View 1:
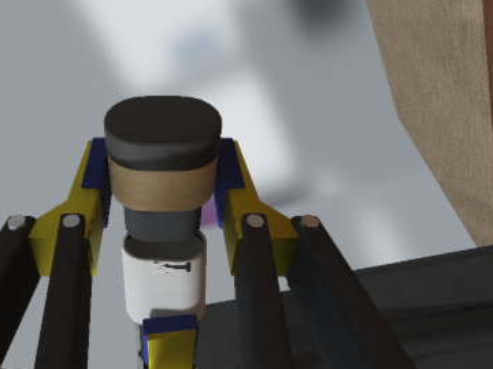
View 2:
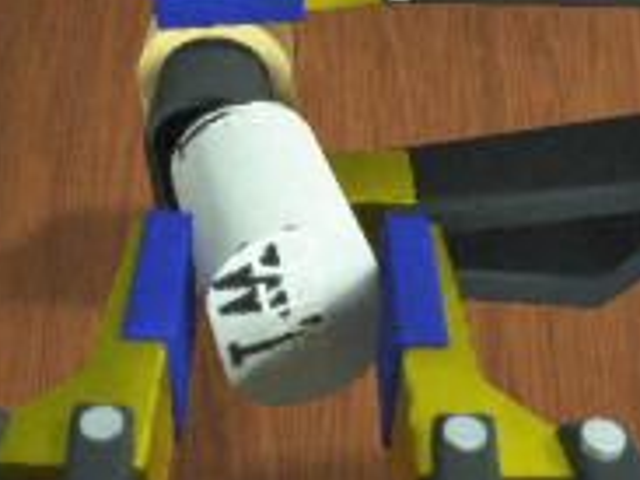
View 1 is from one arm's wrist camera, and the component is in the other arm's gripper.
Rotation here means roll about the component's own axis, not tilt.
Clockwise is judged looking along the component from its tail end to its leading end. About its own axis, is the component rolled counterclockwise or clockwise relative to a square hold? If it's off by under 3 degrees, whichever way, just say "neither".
counterclockwise

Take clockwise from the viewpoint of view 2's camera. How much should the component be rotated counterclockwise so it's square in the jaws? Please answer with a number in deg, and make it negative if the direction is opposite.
-10.4
